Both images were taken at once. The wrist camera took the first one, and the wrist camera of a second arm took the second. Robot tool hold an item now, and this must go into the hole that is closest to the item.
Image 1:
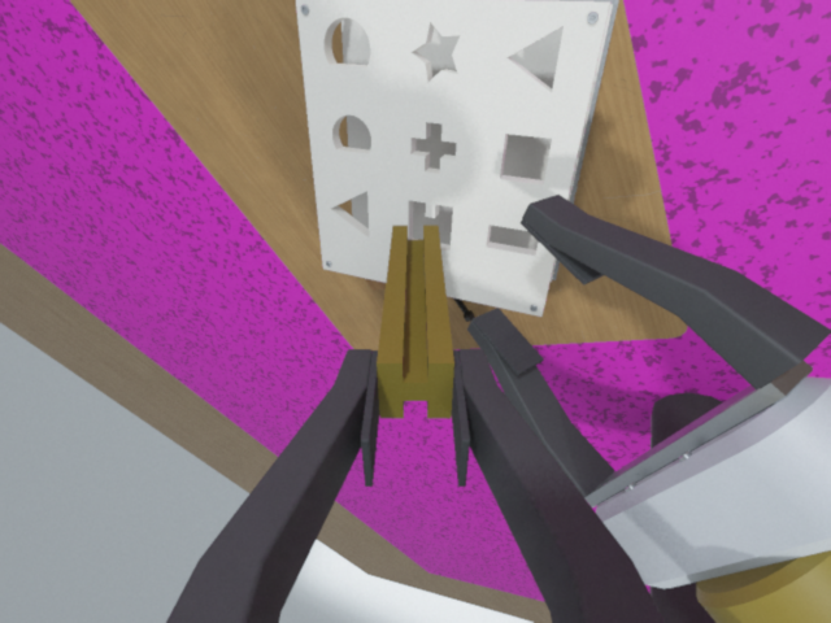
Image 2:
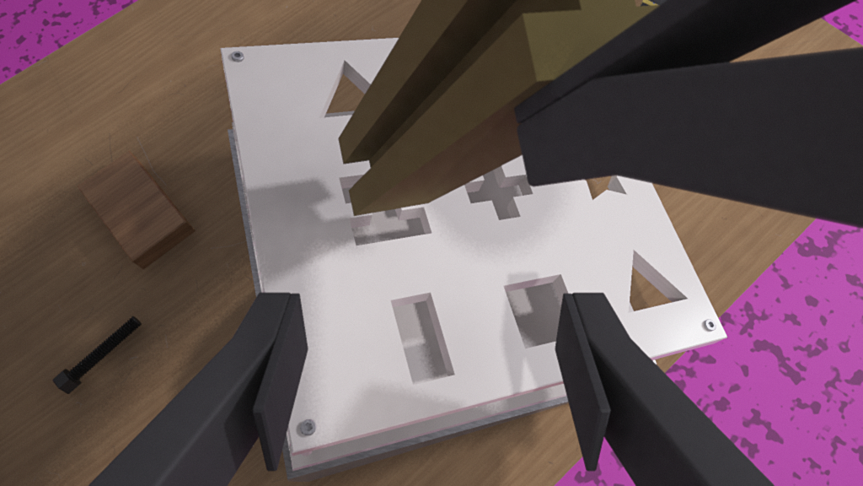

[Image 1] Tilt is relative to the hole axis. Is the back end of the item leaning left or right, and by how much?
Right, 21°

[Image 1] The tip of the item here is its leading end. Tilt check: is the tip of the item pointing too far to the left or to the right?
left

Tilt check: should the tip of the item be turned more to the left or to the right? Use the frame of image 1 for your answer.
right

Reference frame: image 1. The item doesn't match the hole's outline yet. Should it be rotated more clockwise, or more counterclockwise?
It should be rotated more clockwise.

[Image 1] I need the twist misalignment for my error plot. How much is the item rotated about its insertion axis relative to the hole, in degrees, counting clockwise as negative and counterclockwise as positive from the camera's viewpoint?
2°

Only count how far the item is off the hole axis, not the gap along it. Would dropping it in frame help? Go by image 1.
No

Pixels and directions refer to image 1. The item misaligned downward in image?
Yes

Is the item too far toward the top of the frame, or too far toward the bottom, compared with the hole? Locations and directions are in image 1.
Too far toward the bottom
